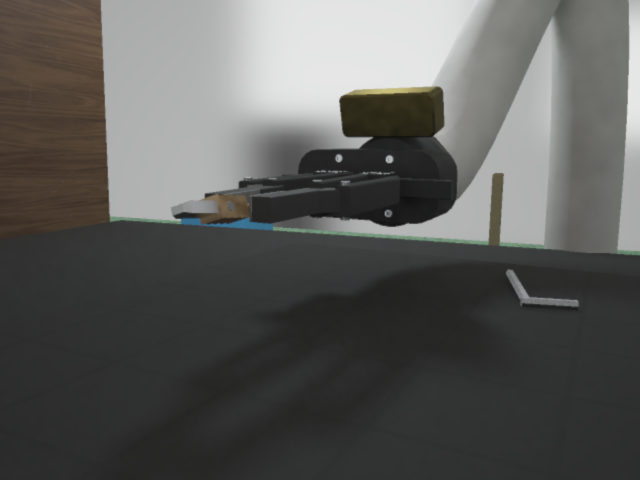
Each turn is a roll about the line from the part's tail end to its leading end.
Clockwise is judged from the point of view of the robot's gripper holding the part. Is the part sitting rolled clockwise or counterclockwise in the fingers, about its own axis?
Clockwise
